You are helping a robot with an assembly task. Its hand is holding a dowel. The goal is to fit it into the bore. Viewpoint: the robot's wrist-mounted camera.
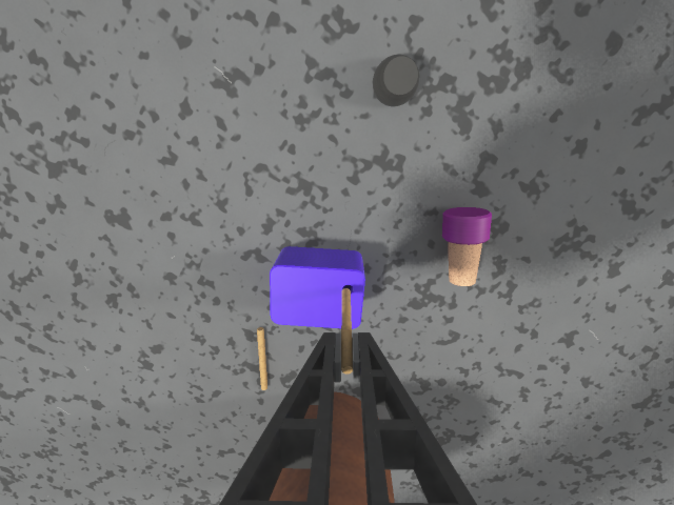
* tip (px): (346, 291)
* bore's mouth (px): (347, 289)
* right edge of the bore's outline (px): (353, 289)
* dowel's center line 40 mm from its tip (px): (346, 355)
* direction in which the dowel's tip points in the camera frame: [0.02, -0.50, 0.86]
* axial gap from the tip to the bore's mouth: 0.22 cm
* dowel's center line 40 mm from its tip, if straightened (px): (346, 341)
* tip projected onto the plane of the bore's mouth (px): (346, 289)

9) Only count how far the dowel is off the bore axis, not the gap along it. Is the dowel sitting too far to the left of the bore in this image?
Yes

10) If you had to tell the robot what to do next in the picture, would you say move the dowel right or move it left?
I'd say move it right.

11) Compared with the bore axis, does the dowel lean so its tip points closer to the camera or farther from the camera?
closer

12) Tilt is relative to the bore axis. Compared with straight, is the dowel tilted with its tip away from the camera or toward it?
It's tilted with its tip toward the camera.
